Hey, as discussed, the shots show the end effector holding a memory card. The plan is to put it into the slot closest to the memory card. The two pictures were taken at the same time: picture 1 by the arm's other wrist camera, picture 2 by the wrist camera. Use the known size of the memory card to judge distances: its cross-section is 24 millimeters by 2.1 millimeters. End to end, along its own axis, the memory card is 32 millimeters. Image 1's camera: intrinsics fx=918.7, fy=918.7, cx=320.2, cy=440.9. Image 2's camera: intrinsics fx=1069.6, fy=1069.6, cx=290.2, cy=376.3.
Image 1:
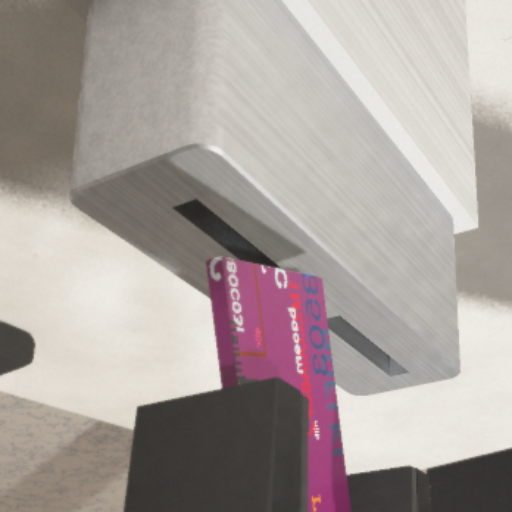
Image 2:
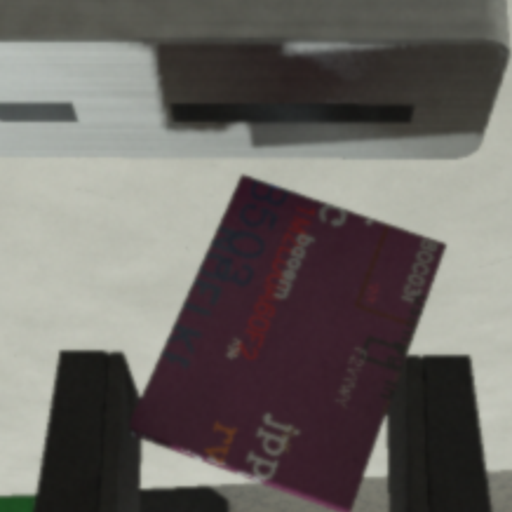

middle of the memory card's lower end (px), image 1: (269, 268)
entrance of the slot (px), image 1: (244, 250)
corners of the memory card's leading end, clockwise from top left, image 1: (205, 259), (221, 255), (321, 276), (307, 279)
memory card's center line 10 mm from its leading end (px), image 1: (279, 351)
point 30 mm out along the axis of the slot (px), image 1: (236, 467)
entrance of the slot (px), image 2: (292, 113)
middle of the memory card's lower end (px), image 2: (343, 212)
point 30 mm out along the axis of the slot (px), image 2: (291, 381)
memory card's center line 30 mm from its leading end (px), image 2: (245, 454)
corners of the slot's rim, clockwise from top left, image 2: (169, 102), (415, 104), (411, 123), (173, 122)
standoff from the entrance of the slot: 8 mm
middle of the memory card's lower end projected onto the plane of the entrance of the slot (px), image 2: (342, 151)
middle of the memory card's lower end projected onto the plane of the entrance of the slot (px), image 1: (270, 214)

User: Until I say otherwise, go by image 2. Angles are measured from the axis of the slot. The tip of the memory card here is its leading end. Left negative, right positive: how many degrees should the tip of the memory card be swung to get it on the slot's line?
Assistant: -20.1°

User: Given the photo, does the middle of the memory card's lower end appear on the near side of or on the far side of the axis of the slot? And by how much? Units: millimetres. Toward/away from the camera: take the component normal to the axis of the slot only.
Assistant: far side, 8 mm

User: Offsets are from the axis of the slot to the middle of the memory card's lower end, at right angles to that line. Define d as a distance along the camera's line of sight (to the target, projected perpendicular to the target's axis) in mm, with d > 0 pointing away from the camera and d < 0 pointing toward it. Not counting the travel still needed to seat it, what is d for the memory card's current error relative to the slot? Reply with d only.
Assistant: 8

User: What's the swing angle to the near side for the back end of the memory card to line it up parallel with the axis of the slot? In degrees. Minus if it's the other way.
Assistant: -3.8

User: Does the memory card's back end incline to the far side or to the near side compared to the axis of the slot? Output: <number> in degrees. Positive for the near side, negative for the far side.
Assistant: 3.8

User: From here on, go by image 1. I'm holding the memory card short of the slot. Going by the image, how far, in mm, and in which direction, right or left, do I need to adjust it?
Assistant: 3 mm, left

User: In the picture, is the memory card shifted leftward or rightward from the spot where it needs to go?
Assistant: It's shifted rightward.
